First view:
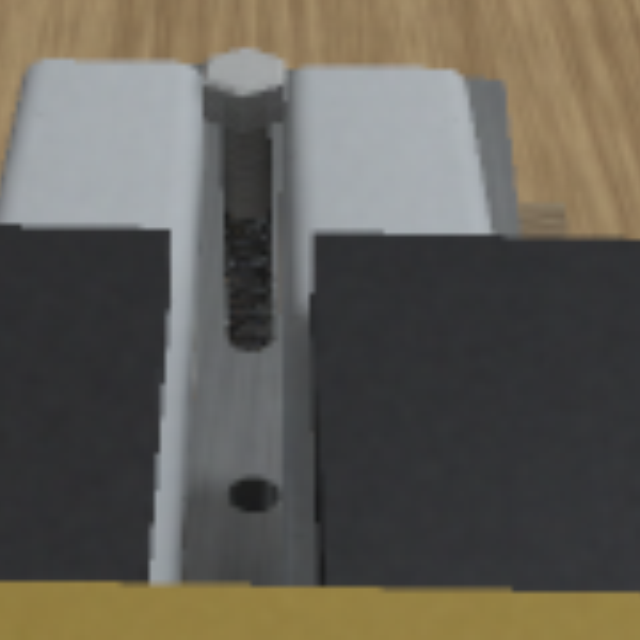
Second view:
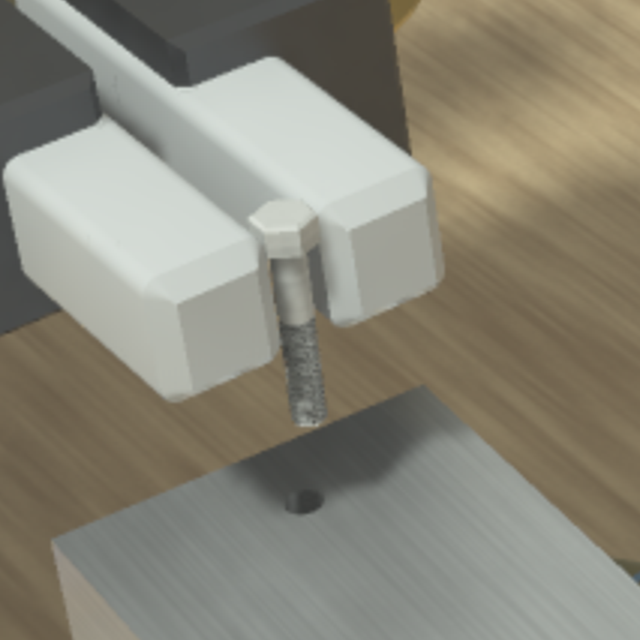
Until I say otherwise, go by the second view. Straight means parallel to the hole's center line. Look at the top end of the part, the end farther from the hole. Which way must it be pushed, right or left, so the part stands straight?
Left
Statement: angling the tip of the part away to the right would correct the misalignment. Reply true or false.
true
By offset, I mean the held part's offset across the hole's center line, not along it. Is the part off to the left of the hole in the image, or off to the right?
It's off to the right.
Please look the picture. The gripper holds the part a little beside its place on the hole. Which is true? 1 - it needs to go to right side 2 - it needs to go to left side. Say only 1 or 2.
2
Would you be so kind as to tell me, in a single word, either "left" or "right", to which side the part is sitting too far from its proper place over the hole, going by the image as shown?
right
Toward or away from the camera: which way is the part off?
Toward the camera
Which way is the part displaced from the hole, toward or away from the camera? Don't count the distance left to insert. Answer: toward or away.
toward
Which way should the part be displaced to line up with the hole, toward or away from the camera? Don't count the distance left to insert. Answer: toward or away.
away
